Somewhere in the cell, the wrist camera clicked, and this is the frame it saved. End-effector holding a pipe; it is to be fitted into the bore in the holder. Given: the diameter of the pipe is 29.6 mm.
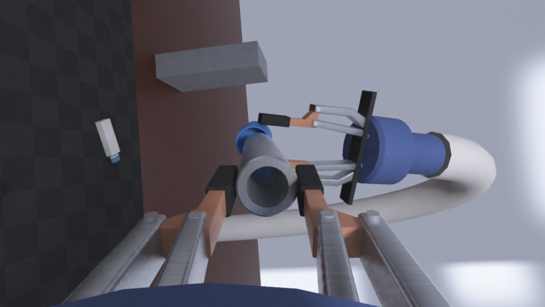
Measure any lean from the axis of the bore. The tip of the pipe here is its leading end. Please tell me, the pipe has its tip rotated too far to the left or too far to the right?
Too far to the left.
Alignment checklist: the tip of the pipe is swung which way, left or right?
left
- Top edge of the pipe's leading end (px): (258, 132)
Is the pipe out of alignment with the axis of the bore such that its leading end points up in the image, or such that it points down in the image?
Down
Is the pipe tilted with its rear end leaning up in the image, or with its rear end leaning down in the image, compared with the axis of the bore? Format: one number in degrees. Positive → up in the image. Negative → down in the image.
8
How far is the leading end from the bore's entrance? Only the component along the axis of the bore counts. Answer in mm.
Hard to tell from nearly end-on: roughly 0 to 27 mm. A side view would settle it.
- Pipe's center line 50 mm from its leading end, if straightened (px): (255, 165)
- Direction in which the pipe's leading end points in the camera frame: [-0.07, -0.15, 0.99]
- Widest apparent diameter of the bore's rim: 33 px
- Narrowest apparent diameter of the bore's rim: 31 px
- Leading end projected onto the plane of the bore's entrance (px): (259, 145)
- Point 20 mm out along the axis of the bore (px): (252, 149)
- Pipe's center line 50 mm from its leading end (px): (261, 157)
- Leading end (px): (259, 148)
